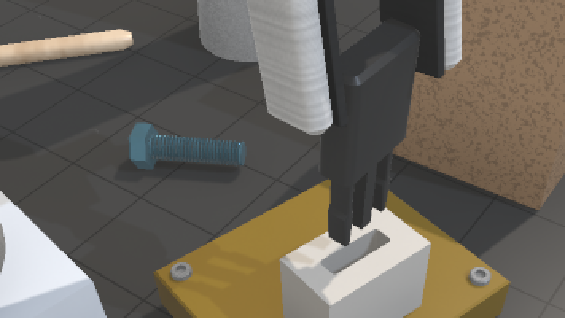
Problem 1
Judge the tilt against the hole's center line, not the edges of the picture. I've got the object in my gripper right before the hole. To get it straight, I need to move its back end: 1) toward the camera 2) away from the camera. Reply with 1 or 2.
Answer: 2
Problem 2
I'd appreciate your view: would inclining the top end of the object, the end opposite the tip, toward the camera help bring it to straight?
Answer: No
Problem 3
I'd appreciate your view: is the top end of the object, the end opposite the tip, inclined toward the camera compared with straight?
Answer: Yes
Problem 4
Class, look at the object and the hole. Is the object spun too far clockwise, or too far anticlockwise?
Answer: anticlockwise
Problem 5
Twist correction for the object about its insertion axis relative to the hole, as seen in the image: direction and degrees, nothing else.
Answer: clockwise 13°
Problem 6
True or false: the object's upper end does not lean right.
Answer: false
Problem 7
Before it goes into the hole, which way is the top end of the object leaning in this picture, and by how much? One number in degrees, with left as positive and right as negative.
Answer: -2°
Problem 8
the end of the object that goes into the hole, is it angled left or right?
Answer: left
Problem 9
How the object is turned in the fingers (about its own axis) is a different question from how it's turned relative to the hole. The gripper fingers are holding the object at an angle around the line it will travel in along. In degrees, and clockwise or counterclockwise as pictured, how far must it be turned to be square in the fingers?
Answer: 13 degrees, clockwise
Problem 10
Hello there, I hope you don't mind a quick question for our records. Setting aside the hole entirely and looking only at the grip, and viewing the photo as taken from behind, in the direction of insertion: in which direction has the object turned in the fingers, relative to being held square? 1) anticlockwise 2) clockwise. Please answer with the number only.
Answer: 1
